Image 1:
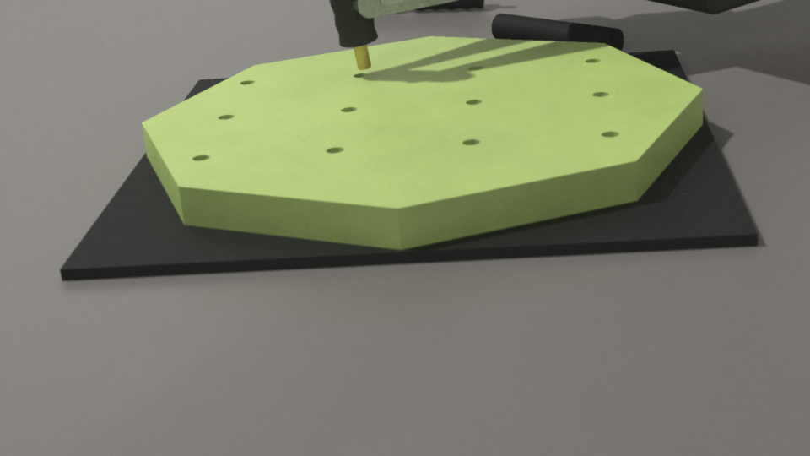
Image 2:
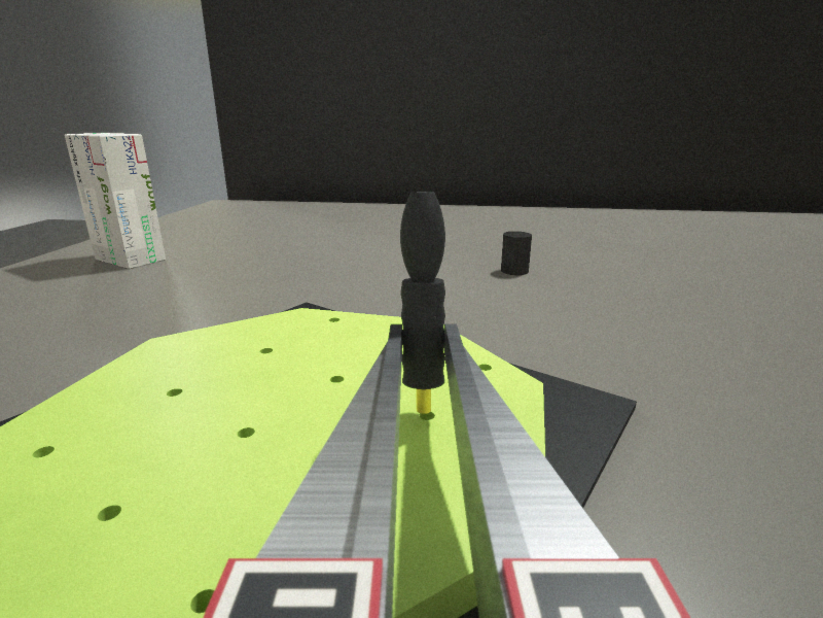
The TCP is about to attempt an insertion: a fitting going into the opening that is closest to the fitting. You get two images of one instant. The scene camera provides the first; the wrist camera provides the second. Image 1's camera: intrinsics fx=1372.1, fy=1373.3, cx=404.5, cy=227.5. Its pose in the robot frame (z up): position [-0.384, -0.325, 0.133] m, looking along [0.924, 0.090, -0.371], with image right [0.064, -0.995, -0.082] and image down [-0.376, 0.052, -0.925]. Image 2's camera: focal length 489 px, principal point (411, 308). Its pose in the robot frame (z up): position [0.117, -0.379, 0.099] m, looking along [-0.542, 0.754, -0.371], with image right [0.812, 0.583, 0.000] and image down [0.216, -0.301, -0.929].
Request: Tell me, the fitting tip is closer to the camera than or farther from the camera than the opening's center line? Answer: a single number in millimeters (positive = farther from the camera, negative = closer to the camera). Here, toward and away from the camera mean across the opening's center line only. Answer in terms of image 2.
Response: -1
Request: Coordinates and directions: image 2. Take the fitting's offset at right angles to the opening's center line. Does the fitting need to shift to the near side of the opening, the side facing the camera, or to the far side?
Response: far
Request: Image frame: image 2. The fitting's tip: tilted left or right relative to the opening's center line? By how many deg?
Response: 1° right
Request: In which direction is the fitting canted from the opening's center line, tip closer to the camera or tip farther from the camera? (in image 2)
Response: closer
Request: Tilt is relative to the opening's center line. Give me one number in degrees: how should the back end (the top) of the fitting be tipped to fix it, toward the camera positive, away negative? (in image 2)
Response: +8°
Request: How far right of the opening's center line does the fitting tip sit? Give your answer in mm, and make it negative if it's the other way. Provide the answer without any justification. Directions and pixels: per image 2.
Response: -1
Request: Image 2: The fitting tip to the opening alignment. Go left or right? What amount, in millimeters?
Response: 1 mm right
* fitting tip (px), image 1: (364, 67)
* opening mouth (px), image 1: (360, 75)
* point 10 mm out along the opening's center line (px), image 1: (357, 45)
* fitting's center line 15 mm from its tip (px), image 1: (355, 24)
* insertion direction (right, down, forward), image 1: [0.08, 0.93, 0.37]
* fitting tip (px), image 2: (423, 410)
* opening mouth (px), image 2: (426, 415)
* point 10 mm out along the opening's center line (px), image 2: (427, 386)
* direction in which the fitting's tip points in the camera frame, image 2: [0.01, 0.97, 0.24]
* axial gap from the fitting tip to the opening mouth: 3 mm
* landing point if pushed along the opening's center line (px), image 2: (423, 417)
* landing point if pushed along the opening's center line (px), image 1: (365, 75)
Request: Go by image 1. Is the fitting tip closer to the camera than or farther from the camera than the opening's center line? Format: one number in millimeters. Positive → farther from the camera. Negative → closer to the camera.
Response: 0
